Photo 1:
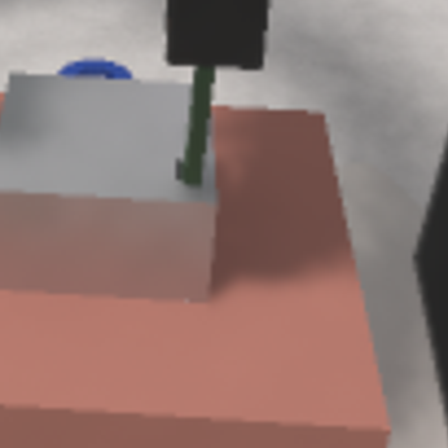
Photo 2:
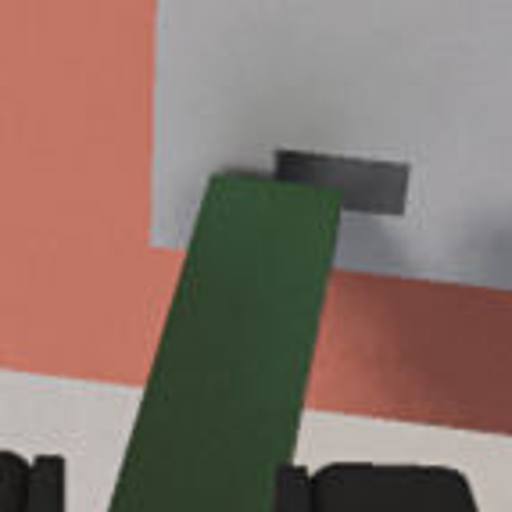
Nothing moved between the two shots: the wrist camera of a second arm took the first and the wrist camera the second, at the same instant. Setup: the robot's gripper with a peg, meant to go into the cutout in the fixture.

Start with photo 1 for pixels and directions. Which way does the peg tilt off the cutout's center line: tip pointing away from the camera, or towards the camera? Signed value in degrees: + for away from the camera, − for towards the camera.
+1.0
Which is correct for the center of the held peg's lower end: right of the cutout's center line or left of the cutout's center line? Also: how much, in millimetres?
right, 1.8 mm
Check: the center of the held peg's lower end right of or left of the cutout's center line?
right
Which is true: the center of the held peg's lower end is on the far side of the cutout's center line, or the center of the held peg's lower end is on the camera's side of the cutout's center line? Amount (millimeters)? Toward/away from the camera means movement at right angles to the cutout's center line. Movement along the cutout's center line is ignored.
camera's side, 4.4 mm
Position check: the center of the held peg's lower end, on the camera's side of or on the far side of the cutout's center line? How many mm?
camera's side, 4.4 mm
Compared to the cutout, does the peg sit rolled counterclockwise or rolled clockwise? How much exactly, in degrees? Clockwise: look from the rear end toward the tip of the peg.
0.0 degrees
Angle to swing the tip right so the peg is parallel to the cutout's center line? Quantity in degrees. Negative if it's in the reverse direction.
+1.9
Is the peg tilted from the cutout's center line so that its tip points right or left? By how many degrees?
left, 1.9 degrees
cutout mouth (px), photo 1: [185, 170]
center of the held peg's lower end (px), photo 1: [191, 174]
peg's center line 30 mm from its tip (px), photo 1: [204, 72]
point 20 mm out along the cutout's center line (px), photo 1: [190, 102]
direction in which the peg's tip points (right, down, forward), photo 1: [-0.07, 0.89, 0.44]
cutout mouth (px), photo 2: [339, 183]
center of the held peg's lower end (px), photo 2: [274, 206]
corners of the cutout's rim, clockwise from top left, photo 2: [274, 148], [411, 164], [404, 217], [270, 201]
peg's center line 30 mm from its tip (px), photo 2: [203, 488]
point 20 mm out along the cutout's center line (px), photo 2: [311, 349]
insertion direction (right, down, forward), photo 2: [0.17, -0.62, 0.77]
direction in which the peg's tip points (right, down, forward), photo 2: [0.19, -0.64, 0.74]
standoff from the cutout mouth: 1.8 mm
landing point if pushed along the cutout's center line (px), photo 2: [277, 193]
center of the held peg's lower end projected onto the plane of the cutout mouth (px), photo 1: [191, 180]
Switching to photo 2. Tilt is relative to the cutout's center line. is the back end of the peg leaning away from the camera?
yes
